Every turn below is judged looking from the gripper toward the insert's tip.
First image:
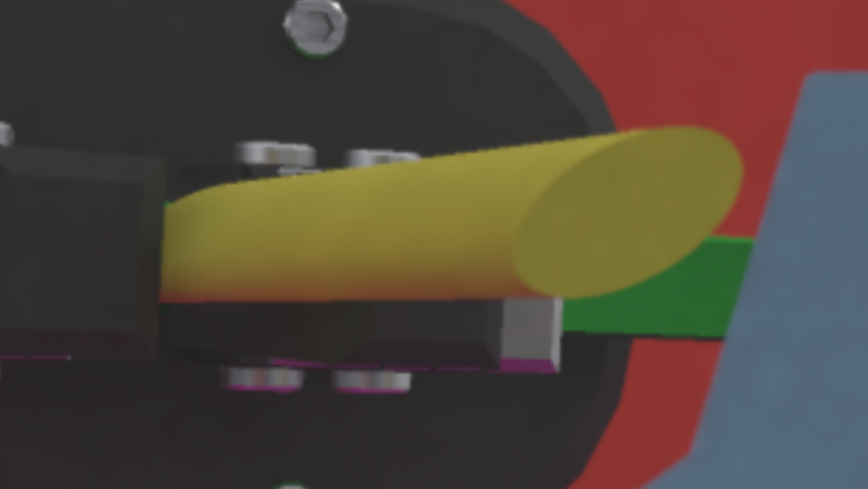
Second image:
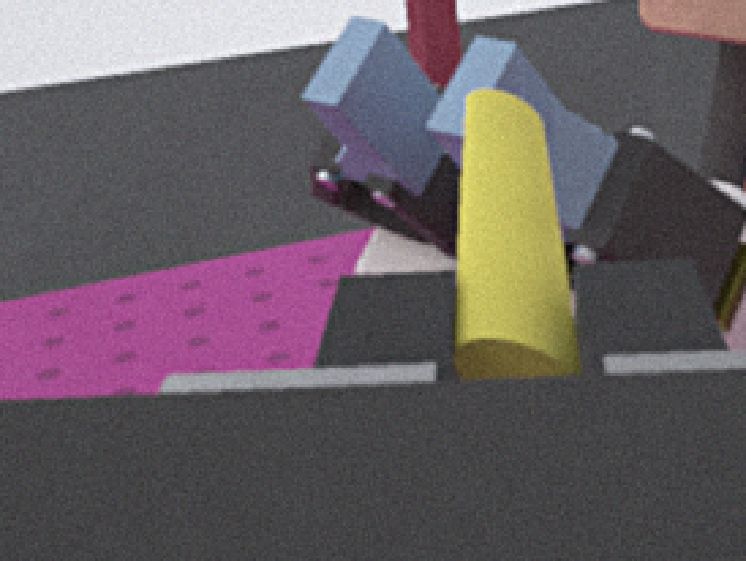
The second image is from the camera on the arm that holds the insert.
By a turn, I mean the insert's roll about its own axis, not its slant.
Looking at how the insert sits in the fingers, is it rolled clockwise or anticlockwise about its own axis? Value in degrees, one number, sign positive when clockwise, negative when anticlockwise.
30
